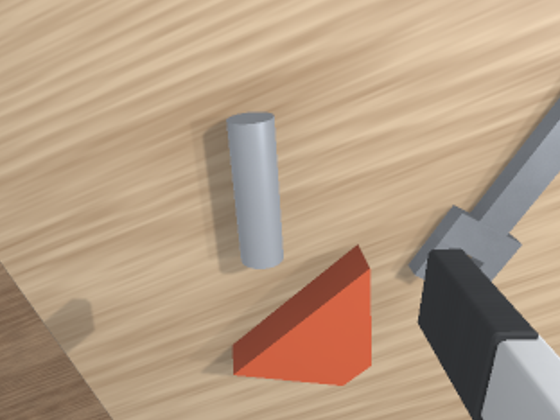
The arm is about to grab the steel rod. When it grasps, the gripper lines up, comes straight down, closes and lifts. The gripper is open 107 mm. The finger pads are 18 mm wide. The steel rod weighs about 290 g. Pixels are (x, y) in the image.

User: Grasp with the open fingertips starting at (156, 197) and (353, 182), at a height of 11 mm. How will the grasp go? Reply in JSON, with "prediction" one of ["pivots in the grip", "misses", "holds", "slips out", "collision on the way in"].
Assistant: {"prediction": "holds"}
